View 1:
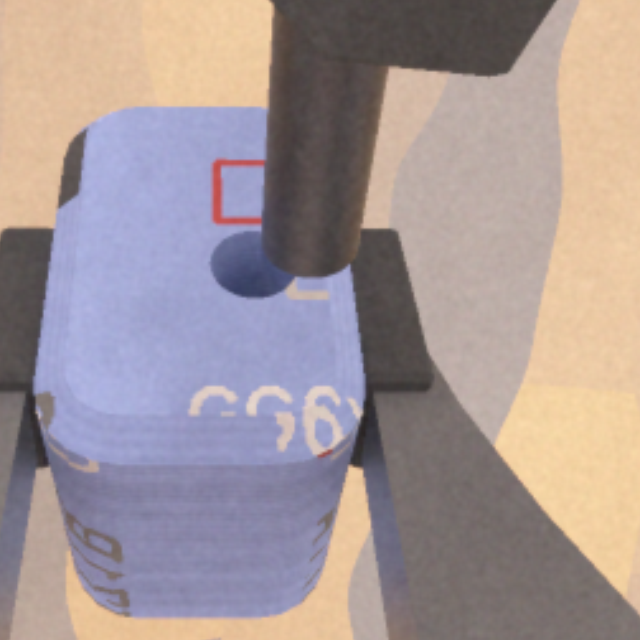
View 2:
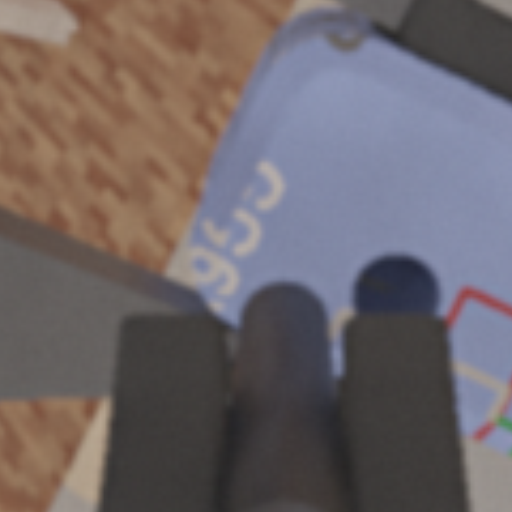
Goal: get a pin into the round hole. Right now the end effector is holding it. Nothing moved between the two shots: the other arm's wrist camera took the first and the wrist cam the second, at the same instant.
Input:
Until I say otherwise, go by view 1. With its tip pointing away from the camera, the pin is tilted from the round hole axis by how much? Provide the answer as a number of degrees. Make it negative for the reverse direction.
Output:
0
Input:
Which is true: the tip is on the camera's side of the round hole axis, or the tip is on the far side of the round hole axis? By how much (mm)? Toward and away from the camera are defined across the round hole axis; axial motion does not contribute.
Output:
camera's side, 6.7 mm
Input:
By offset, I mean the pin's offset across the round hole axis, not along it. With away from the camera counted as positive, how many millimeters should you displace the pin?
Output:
6.7 mm
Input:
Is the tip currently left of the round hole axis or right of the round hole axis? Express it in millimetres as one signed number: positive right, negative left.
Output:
3.3
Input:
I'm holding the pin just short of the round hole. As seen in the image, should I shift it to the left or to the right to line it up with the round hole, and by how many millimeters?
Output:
To the left, 3.3 mm
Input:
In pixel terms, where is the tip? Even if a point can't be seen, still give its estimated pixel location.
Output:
(308, 247)
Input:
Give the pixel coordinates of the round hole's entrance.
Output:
(253, 263)
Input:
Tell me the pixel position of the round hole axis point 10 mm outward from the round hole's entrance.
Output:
(260, 158)
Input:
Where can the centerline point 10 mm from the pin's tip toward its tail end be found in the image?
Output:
(323, 112)
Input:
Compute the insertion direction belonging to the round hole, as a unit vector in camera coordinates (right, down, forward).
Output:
[-0.02, 0.65, 0.76]
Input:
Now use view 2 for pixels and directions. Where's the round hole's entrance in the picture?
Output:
(396, 297)
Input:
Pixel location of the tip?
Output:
(284, 322)
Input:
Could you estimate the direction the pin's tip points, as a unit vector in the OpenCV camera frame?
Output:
[-0.01, -0.25, 0.97]
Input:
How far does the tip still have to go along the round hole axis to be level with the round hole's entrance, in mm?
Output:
9.9 mm
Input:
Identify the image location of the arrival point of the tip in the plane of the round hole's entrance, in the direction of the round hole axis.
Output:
(284, 284)
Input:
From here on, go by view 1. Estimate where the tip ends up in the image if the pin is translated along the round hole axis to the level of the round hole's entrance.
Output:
(295, 348)
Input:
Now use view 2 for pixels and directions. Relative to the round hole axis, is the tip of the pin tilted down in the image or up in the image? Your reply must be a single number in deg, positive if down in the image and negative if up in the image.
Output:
1
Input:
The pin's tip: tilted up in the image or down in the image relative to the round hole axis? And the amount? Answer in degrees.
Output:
down, 1°
